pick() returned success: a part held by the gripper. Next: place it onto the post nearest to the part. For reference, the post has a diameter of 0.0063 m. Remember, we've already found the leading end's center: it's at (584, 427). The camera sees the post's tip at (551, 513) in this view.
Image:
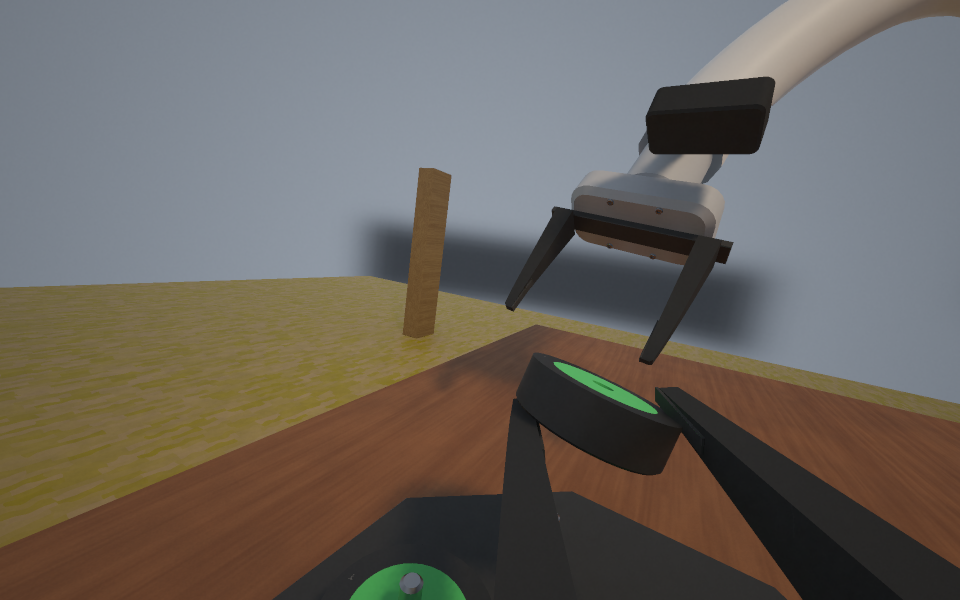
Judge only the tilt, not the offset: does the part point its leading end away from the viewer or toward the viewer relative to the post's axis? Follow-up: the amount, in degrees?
11° toward

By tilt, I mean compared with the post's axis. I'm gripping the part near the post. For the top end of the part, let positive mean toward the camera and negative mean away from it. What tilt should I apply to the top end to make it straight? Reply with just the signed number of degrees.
11

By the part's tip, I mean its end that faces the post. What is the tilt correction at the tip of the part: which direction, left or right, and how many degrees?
Right, 13°

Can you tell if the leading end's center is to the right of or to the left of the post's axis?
Right

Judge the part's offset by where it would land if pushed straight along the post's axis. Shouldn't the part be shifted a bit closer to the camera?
No

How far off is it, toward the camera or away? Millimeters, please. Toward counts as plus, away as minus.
+1.3 mm
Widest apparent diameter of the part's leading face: 166 px
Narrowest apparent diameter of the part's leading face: 37 px
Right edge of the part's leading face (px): (660, 467)
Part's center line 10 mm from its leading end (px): (596, 400)
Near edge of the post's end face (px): (550, 517)
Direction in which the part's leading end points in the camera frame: [-0.40, 0.92, 0.05]
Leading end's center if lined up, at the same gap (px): (568, 421)
